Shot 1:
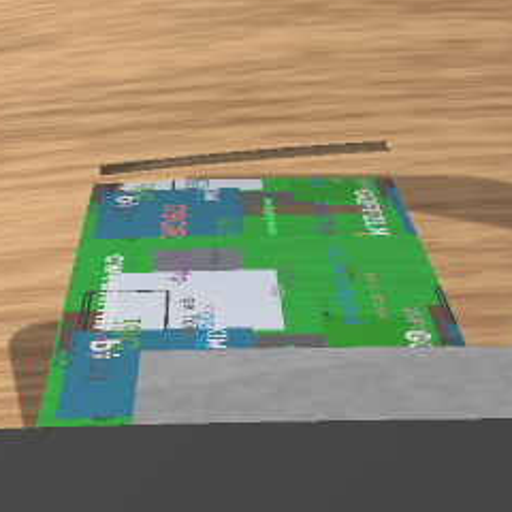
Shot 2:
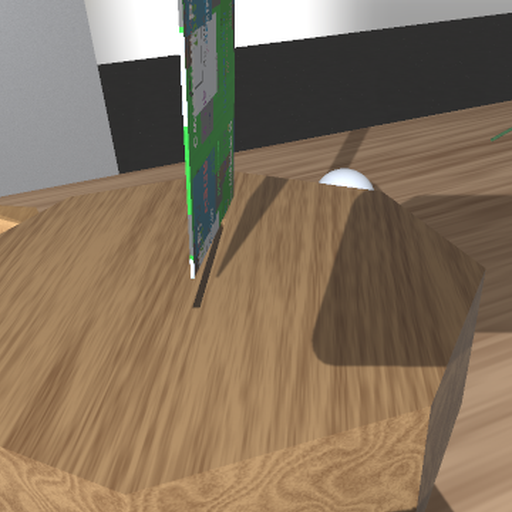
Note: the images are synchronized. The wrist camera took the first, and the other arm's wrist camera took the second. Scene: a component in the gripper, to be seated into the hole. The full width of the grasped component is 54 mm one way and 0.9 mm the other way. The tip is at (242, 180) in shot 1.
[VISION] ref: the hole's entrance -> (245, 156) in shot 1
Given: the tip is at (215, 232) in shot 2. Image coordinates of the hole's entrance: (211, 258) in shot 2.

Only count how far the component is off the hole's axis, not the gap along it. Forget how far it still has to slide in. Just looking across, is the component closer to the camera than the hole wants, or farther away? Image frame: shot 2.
closer

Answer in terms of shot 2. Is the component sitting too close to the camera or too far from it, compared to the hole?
Too close

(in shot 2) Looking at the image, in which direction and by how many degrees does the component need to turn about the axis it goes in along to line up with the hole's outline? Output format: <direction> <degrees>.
counterclockwise 4

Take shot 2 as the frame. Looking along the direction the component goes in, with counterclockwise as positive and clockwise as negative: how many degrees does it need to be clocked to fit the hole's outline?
4°

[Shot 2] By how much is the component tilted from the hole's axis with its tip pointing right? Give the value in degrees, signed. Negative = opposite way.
-5

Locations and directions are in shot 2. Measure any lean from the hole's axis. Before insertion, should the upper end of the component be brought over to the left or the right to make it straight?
left

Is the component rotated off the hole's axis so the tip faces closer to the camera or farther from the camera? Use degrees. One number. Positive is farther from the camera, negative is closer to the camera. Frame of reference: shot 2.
1

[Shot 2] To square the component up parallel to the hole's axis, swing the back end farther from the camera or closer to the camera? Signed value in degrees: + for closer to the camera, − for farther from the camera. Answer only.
-1

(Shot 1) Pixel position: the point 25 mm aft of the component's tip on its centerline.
(249, 237)

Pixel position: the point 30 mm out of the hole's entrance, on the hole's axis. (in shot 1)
(252, 203)

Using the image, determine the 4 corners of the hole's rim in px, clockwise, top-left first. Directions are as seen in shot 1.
(101, 165), (389, 140), (389, 151), (102, 175)

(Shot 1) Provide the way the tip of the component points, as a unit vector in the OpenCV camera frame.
[0.00, -0.63, 0.78]

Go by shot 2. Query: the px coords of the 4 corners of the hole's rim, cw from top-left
(219, 219), (225, 219), (200, 307), (192, 307)

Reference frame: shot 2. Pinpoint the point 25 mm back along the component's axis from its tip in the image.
(213, 145)

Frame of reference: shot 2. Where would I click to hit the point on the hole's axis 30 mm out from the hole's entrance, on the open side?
(199, 158)

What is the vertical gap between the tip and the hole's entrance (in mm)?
8.8

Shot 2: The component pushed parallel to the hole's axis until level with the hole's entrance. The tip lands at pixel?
(218, 259)

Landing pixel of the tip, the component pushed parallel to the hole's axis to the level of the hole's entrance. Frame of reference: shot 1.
(241, 168)
